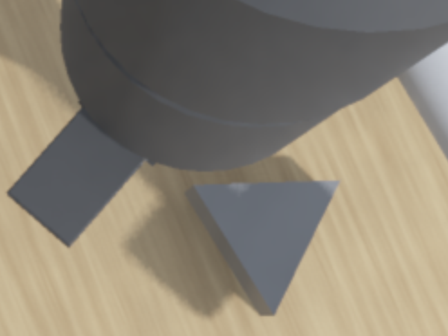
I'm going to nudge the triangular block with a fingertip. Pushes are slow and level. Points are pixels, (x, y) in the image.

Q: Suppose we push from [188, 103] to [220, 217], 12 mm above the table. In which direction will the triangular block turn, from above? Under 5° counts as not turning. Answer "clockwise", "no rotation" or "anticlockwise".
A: anticlockwise

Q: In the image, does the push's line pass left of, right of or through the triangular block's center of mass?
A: Left of it

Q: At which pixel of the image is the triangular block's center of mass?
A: [262, 229]
